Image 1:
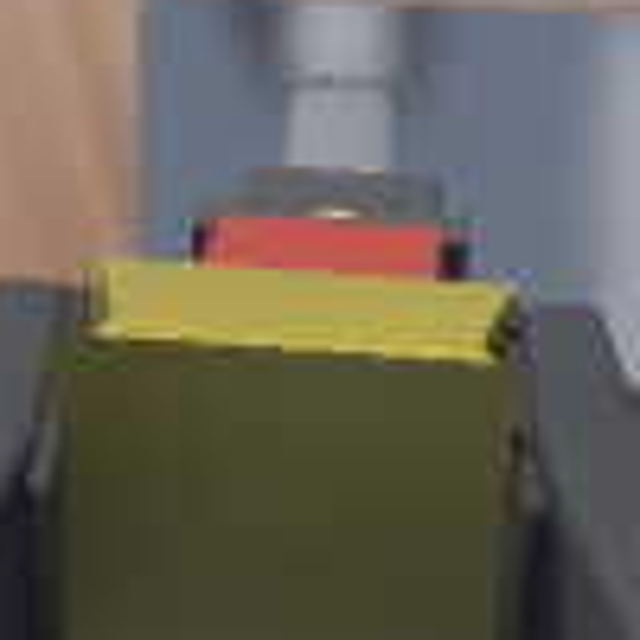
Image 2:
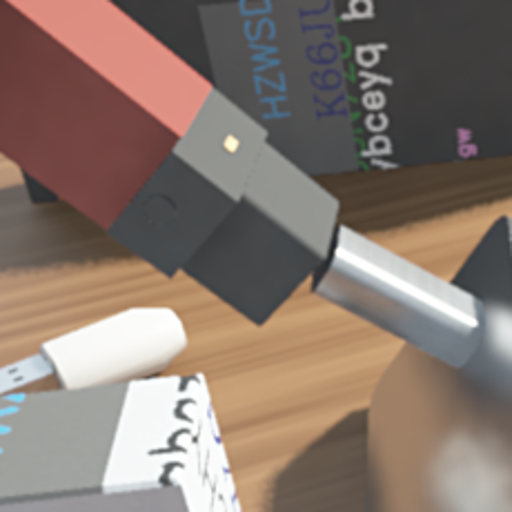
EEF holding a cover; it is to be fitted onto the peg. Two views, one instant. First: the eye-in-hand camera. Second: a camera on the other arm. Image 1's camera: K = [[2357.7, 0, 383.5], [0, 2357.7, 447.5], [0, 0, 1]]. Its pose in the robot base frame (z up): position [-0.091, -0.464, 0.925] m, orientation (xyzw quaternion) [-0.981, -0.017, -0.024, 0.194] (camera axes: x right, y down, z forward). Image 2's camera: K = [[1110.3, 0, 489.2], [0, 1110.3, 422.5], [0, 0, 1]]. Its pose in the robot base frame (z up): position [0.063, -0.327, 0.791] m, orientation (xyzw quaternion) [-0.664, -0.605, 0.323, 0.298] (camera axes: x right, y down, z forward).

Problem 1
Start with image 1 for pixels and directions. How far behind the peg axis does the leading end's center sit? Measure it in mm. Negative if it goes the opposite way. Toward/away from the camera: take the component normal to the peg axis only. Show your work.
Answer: Image 1: leading end at (341, 246), peg at (342, 211)
Image 2: leading end at (300, 263), peg at (325, 258)
Let g be the gap along the axis, d the offset away from image 1's camera, and s the offset to the right in image 1
s ≈ 0.0 mm
In image 1 it looks 3.6 mm out along the axis: 0.41 g + 0.91 d = 3.6
In image 2 it looks 2.9 mm out along the axis: 0.98 g + 0.08 d - 0.17 s = 2.9
Solving: g = 2.7 mm, d = 2.7 mm
Final answer: +2.7

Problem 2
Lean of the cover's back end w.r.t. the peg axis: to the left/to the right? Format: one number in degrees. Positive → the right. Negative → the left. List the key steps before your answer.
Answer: Leading end at (341, 246)
50 mm back along its center line: (305, 405)
If it were straight, that would be at (340, 498)
The difference has a component of 34.7 px to the left
At about 11.95 px/mm, that's 34.7 / 11.95 = 2.9 mm
Its back end leans asin(2.9 / 50) = 3° that way, so its leading end points to the right
Final answer: -3

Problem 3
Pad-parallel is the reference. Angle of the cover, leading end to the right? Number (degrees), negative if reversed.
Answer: +4

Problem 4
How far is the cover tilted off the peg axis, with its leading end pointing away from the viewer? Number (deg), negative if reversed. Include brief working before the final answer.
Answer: If it were straight, the cover would be seen about 25° from end-on
It's seen about 16° from end-on
Its back end leans 25 - 16 = 9° toward the viewer, so its leading end points away from the viewer
Final answer: +9
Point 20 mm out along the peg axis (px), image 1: (342, 297)
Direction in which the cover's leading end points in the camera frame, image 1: [0.04, -0.35, 0.94]
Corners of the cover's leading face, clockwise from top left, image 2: (340, 200), (326, 258), (258, 330), (278, 268)
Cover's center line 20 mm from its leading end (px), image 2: (190, 178)
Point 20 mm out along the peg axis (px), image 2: (202, 194)
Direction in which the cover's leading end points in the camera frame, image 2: [0.73, 0.56, 0.40]
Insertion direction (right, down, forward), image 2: [0.83, 0.41, 0.38]
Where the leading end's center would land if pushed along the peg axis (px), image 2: (316, 272)
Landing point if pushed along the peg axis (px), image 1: (341, 235)

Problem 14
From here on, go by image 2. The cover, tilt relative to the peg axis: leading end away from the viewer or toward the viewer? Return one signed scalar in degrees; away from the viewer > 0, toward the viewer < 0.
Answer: +1

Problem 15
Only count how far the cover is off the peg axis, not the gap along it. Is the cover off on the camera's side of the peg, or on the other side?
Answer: the other side
